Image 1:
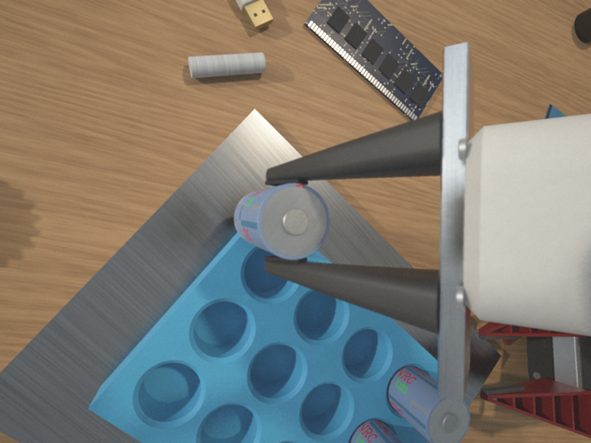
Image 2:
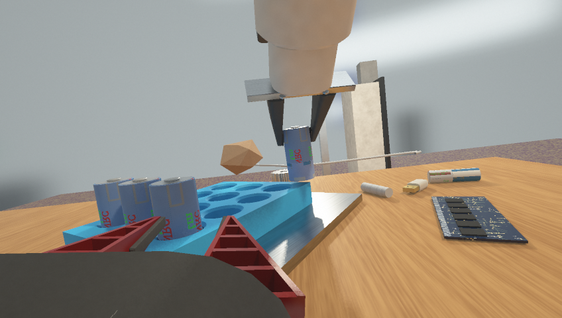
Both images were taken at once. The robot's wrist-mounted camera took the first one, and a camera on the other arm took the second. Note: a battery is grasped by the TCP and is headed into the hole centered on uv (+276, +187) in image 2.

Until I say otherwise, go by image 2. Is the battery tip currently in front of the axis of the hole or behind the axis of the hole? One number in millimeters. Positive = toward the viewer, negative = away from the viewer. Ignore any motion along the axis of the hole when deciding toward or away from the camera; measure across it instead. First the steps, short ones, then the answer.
Image 2: tip at (302, 178), hole at (276, 187)
Image 1: tip at (261, 218), hole at (272, 272)
Let g be the gap along the axis, d the offset away from image 2's camera, and s the offset to the right in image 2
s ≈ 25.6 mm
In image 2 it looks 5.9 mm out along the axis: 0.98 g + 0.21 d - 0.01 s = 5.9
In image 1 it looks -18.7 mm out along the axis: 0.27 g - 0.87 d - 0.41 s = -18.7
Solving: g = 4.0 mm, d = 10.7 mm
=> -10.7
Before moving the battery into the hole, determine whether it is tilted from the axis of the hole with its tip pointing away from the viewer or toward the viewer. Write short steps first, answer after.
If it were straight, the battery would be seen about 79° from end-on
It's seen about 77° from end-on
Its rear end leans 79 - 77 = 2° toward the viewer, so its tip points away from the viewer
=> Away
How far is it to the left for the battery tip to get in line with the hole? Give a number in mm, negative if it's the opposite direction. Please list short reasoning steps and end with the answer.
Tip at (302, 178), hole at (276, 187)
Gap along the axis ≈ 4.1 mm
Pushed straight in, it lands at (302, 182)
Its miss has a component of 26.4 px to the right
Scale that way ≈ 1.03 px/mm
Offset = 26.4 / 1.03 = 25.6 mm
=> 25.6
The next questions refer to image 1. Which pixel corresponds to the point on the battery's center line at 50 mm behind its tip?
(295, 221)
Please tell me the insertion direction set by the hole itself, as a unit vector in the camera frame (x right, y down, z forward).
[-0.30, -0.01, 0.96]
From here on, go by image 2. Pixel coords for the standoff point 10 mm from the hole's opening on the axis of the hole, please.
(275, 177)
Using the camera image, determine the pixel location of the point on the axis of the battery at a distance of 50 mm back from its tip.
(295, 127)
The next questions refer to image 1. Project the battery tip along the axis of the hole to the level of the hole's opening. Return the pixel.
(259, 218)
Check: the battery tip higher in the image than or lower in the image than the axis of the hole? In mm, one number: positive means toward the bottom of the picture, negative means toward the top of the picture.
-27.0
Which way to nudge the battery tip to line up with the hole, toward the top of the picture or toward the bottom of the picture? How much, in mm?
Down, 27.0 mm
